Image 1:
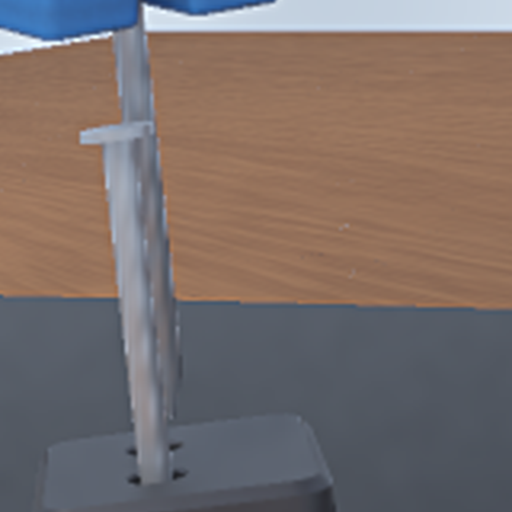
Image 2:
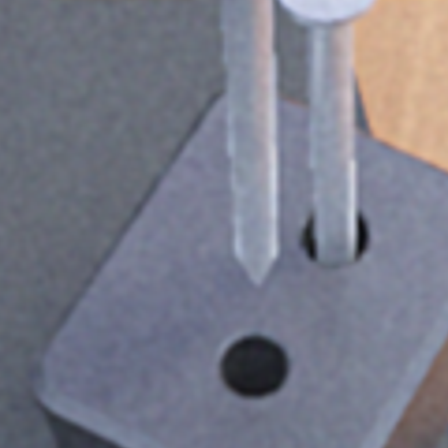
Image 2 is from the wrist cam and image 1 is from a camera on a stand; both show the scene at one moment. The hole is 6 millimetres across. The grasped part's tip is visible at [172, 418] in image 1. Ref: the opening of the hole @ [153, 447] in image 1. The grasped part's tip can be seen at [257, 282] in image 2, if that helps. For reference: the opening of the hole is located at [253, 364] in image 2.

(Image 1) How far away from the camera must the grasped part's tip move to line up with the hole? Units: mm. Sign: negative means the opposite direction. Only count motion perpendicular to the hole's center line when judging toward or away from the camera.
+5
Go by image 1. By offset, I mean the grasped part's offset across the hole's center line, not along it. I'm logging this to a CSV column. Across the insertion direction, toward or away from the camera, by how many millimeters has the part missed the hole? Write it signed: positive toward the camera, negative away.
5
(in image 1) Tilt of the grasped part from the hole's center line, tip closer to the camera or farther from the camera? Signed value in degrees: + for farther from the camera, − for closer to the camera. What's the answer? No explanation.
+4
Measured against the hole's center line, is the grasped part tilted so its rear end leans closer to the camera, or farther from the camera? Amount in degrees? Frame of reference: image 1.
Closer, 4 deg
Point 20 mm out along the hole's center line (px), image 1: [132, 264]
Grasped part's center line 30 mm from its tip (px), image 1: [140, 133]
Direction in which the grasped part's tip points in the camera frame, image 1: [0.16, 0.92, 0.36]
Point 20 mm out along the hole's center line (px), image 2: [238, 246]
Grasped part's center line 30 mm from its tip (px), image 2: [248, 50]
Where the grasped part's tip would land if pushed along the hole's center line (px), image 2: [260, 304]
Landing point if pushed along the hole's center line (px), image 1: [176, 455]
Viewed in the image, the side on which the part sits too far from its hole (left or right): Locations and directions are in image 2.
Right
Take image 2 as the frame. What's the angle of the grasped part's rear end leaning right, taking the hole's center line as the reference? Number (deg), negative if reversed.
+2
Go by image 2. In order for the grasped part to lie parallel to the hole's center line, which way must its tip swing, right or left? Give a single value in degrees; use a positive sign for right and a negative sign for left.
+2
